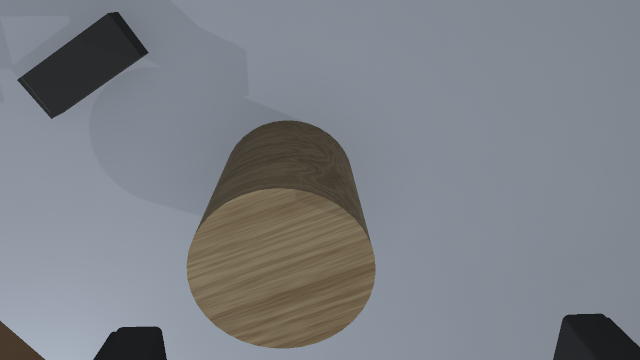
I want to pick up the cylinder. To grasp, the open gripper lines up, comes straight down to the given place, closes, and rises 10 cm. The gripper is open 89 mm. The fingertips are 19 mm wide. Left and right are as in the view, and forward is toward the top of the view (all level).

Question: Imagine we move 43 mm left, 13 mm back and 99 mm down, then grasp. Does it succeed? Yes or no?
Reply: No
